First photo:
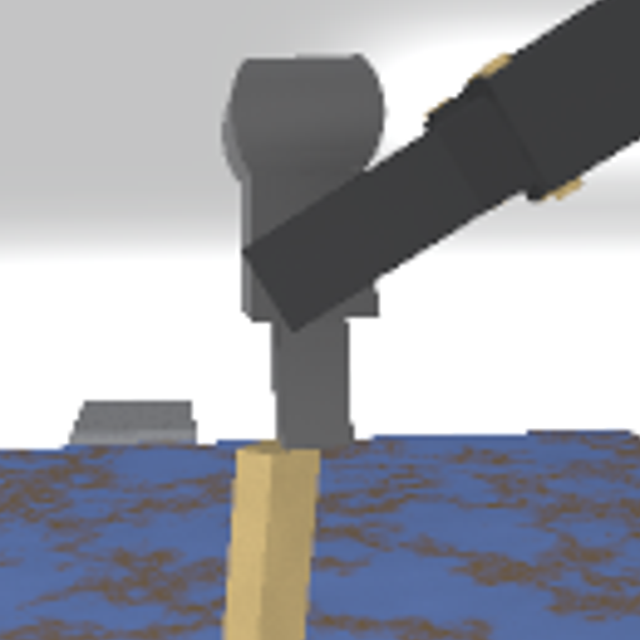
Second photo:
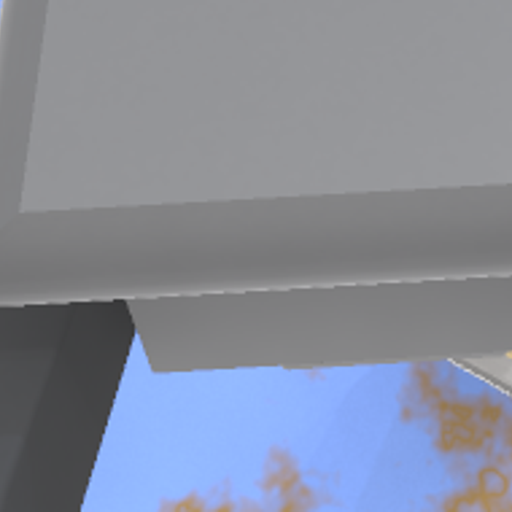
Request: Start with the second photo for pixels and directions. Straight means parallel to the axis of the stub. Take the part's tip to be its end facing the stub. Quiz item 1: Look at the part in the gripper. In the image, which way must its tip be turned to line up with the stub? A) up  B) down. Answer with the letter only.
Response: A
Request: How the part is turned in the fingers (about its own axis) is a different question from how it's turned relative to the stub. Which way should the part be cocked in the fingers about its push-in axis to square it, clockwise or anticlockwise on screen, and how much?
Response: clockwise, 3°
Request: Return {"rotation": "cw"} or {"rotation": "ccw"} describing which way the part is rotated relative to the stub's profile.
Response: {"rotation": "ccw"}
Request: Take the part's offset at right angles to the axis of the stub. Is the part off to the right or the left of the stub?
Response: It's off to the left.
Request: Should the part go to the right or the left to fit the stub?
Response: It should go to the right.
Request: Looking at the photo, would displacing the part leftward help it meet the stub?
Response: No
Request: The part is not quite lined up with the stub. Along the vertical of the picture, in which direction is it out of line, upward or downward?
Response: Downward
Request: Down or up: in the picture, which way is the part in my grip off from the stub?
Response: down
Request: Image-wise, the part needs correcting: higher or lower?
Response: Higher
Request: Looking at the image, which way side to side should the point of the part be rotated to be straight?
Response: Right
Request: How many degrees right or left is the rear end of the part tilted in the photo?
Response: 5° right.
